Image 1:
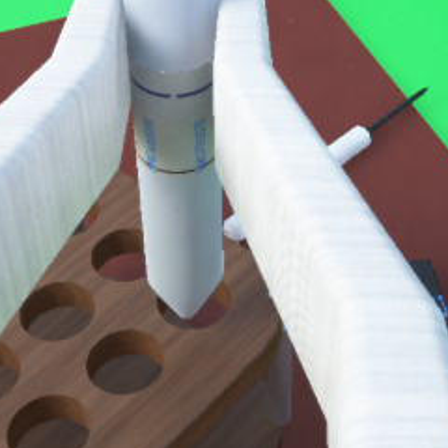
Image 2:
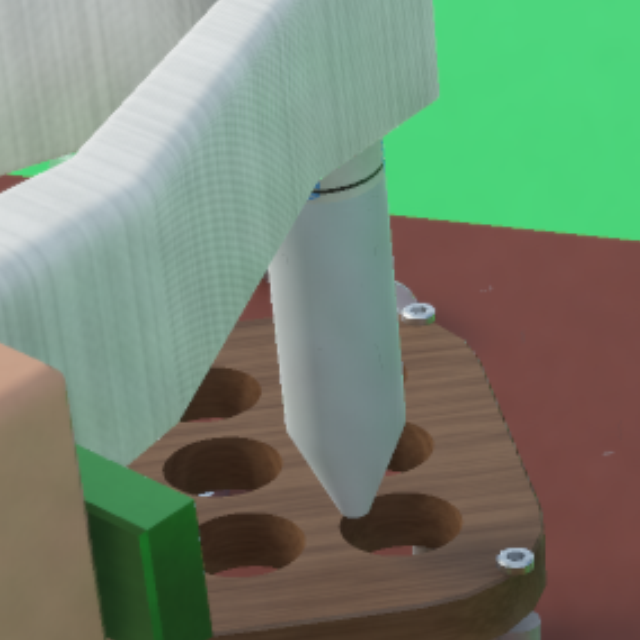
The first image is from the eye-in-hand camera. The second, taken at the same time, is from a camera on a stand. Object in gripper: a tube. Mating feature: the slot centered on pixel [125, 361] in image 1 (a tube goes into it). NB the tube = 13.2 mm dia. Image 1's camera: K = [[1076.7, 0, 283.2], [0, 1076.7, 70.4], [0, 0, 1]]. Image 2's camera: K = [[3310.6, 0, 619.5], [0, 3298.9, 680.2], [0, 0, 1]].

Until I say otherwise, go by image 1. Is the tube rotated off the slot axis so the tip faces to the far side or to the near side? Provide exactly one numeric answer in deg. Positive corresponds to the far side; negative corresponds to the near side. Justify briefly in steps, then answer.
If it were straight, the tube would be seen about 39° from end-on
It's seen about 36° from end-on
Its back end leans 39 - 36 = 3° to the near side, so its tip points to the far side
Final answer: 3

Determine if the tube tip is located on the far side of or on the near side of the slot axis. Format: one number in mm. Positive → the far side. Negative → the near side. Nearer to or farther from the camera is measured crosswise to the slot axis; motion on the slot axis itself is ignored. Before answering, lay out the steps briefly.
Image 1: tip at [186, 311], slot at [125, 361]
Image 2: tip at [354, 509], slot at [243, 544]
Let g be the gap along the axis, d the offset away from image 1's camera, and s the offset to the right in image 1
s ≈ 11.8 mm
In image 1 it looks 6.7 mm out along the axis: 0.61 g + 0.79 d - 0.04 s = 6.7
In image 2 it looks 2.9 mm out along the axis: 0.85 g + 0.42 d - 0.3 s = 2.9
Solving: g = 5.0 mm, d = 5.2 mm
Final answer: 5.2

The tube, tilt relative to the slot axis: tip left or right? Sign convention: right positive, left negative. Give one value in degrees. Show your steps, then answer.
Tip at [186, 311]
50 mm back along its center line: [177, 113]
If it were straight, that would be at [170, 99]
The difference has a component of 5.1 px right
At about 6.62 px/mm, that's 5.1 / 6.62 = 0.8 mm
Its back end leans asin(0.8 / 50) = 1° that way, so its tip points left
Final answer: -1
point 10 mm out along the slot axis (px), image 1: [120, 325]
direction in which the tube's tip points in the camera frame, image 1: [-0.03, 0.74, 0.67]
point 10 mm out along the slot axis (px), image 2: [236, 468]
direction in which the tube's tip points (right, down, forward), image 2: [0.03, 0.79, 0.61]
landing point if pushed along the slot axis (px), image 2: [357, 546]
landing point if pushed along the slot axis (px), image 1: [188, 328]

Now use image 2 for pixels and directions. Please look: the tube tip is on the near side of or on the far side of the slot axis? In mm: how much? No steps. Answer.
2.4 mm to the near side
